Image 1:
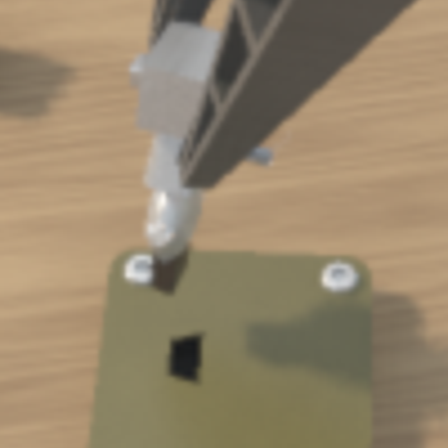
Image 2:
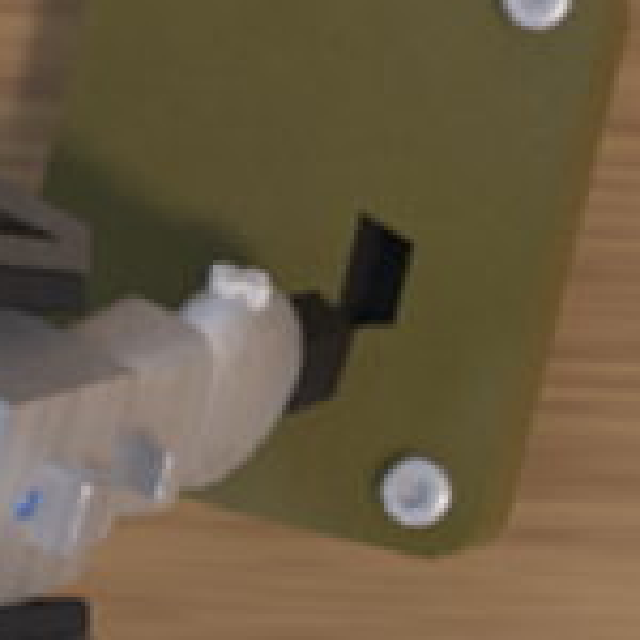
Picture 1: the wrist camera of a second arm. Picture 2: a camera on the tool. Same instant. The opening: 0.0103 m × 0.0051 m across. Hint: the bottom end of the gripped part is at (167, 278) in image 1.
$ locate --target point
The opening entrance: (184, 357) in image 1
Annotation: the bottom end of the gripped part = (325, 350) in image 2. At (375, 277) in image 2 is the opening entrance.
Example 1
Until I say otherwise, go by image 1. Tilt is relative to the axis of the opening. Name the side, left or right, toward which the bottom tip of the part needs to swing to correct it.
right
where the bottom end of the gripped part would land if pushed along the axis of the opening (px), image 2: (387, 358)

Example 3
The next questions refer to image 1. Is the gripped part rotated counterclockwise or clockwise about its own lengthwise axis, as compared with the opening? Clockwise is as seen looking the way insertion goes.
clockwise

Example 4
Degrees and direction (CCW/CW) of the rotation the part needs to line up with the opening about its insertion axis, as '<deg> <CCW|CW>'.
12 CCW

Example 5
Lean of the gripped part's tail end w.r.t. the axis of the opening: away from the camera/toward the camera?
away

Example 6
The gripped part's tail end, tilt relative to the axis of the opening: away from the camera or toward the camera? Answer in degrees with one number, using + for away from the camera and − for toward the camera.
15
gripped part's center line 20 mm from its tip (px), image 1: (179, 169)
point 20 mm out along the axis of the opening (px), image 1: (178, 279)
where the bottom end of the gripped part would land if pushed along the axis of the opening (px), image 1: (171, 324)

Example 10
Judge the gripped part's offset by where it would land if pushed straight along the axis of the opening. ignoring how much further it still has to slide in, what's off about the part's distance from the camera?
it's too far

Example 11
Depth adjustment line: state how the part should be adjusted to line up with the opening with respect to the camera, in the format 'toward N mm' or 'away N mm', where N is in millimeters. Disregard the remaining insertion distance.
toward 6.7 mm
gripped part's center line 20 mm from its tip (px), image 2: (147, 405)

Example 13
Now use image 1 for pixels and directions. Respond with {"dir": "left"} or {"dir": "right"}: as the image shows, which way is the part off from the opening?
{"dir": "left"}

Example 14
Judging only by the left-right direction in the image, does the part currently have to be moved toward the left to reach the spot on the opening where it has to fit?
No

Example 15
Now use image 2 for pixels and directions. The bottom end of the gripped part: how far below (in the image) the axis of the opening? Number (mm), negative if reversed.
6.6
